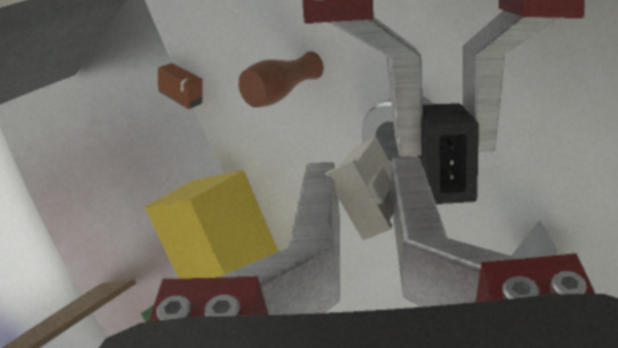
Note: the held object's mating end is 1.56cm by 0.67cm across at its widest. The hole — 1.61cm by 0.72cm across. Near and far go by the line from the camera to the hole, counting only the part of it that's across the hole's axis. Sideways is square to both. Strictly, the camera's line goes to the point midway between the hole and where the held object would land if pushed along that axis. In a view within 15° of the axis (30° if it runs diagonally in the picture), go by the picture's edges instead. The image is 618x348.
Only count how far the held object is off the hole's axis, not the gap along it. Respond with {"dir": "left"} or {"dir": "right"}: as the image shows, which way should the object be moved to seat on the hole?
{"dir": "right"}
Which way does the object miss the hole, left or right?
left
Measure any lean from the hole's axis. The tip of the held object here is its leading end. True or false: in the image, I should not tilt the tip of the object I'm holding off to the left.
False
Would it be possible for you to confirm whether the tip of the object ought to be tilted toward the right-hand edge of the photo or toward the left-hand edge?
It ought to be tilted toward the left-hand edge.
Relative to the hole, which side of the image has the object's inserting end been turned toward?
Right
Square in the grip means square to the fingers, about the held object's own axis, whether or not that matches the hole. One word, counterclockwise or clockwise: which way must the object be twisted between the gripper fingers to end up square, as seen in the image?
clockwise
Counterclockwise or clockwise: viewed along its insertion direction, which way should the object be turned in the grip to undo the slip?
It should be turned clockwise in the grip.
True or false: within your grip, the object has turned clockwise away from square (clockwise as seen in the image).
False
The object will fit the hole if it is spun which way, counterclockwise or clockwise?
clockwise
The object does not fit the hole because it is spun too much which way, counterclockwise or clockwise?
counterclockwise
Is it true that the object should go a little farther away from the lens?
Yes
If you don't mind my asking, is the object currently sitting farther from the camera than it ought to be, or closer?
closer
